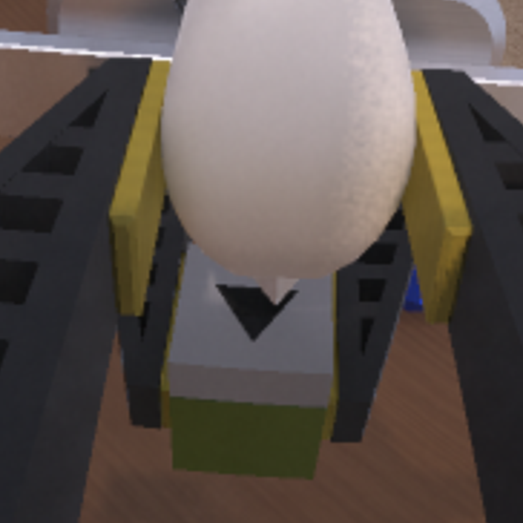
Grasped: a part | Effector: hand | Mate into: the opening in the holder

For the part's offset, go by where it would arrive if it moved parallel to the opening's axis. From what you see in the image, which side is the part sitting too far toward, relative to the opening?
The right
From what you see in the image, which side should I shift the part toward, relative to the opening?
The left
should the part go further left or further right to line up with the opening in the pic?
further left
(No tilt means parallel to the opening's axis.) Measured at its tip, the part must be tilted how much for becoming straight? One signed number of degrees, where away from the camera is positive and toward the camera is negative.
+3°
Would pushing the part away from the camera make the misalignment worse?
No
